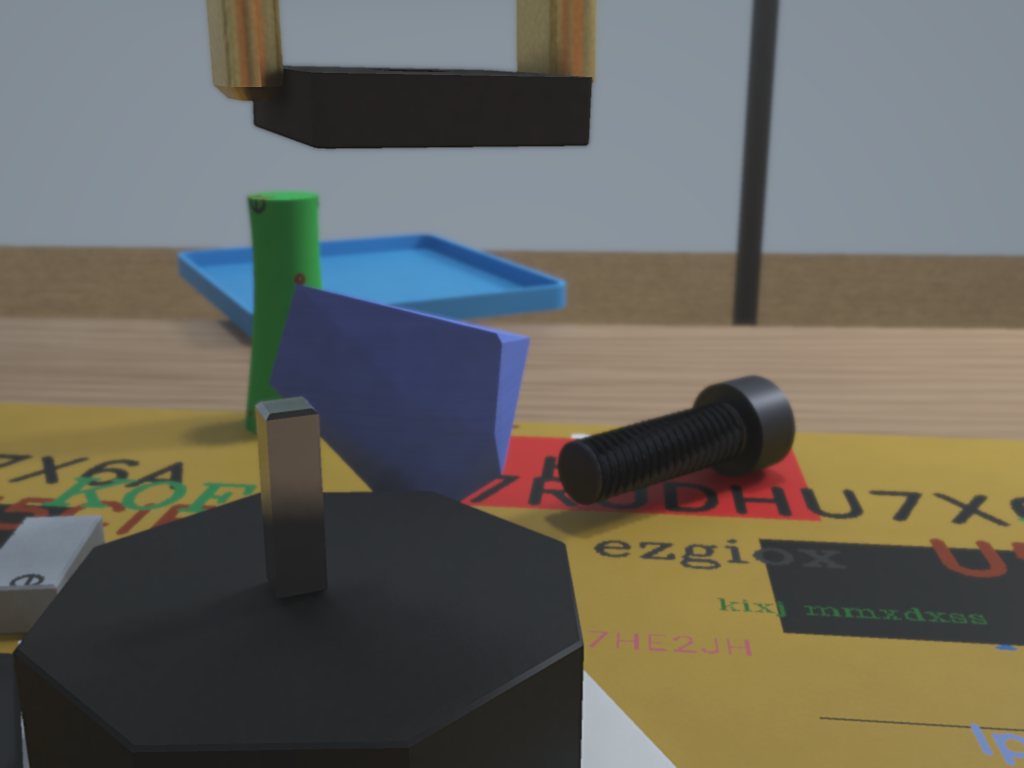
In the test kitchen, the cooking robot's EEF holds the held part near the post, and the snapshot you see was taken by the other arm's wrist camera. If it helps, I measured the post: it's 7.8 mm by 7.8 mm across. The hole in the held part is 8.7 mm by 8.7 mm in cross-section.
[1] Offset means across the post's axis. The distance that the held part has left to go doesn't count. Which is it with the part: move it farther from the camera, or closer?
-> Move it farther from the camera, 4.8 mm.

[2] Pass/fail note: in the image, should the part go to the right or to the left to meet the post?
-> To the left

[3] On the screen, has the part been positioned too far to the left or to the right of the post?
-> It has been positioned too far to the right.
